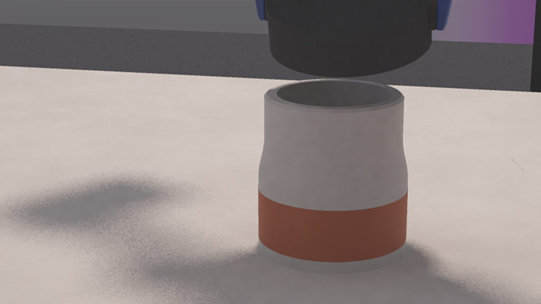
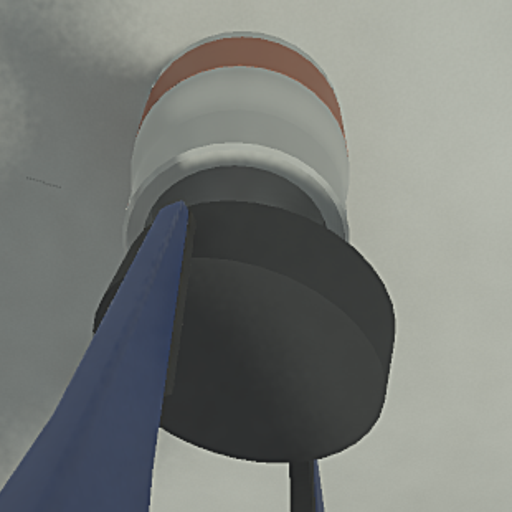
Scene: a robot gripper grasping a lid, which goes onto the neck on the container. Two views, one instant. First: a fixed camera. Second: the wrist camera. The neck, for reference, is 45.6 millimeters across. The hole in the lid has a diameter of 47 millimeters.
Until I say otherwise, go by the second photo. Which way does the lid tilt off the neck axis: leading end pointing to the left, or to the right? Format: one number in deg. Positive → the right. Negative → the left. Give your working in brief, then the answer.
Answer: Leading end at (254, 314)
10 mm back along its center line: (241, 353)
If it were straight, that would be at (253, 350)
The difference has a component of 12.4 px to the left
At about 5.67 px/mm, that's 12.4 / 5.67 = 2.2 mm
Its rear end leans asin(2.2 / 10) = 13° that way, so its leading end points to the right
Final answer: 13
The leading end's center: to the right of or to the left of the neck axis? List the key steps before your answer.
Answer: Leading end at (254, 314), neck at (235, 249)
Gap along the axis ≈ 16.5 mm
Pushed straight on, it lands at (255, 263)
Its miss has a component of 20.7 px to the right
Scale that way ≈ 4.97 px/mm
Offset = 20.7 / 4.97 = 4.2 mm
Final answer: Right
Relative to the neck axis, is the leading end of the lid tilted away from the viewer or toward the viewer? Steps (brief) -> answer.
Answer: Leading end at (254, 314)
10 mm back along its center line: (241, 353)
If it were straight, that would be at (253, 350)
The difference has a component of 4.5 px away from the viewer
At about 4.2 px/mm, that's 4.5 / 4.2 = 1.1 mm
Its rear end leans asin(1.1 / 10) = 6° that way, so its leading end points toward the viewer
Final answer: Toward
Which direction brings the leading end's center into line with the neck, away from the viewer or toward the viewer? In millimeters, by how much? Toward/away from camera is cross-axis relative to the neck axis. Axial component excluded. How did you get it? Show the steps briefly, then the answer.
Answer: The second photo: leading end at (254, 314), neck at (235, 249)
The first photo: leading end at (350, 42), neck at (333, 93)
Let g be the gap along the axis, d the offset away from the second photo's camera, and s the offset to the right in the second photo
s ≈ 4.2 mm
In the second photo it looks 11.8 mm out along the axis: 0.57 g + 0.82 d - 0.02 s = 11.8
In the first photo it looks 16.3 mm out along the axis: 0.97 g - 0.15 d + 0.17 s = 16.3
Solving: g = 16.5 mm, d = 3.0 mm
Final answer: 3.0 mm toward
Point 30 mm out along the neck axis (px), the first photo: (335, 0)
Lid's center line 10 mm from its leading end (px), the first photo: (348, 13)
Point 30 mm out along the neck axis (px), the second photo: (229, 350)
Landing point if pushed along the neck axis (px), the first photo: (349, 92)
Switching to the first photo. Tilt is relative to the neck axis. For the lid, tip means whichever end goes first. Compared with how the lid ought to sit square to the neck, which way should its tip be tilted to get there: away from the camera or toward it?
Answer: Toward it
